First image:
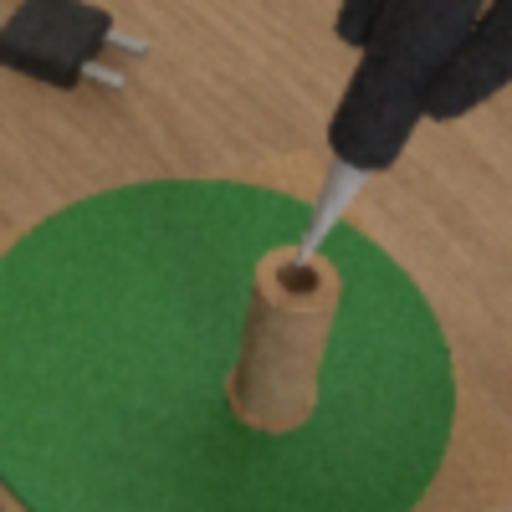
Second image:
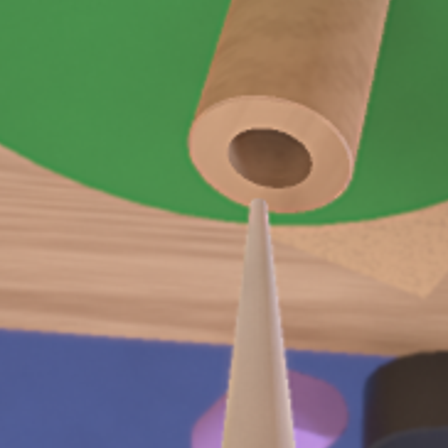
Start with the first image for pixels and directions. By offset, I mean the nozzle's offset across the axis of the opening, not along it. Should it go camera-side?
No.

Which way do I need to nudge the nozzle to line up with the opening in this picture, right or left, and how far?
Right, 0.9 mm

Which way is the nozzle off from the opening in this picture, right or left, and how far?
Left, 0.9 mm

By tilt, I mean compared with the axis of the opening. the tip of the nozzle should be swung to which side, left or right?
right

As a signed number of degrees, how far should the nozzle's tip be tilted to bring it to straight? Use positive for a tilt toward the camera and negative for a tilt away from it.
+6°

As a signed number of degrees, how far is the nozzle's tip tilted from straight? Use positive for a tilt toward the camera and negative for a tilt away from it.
-6°
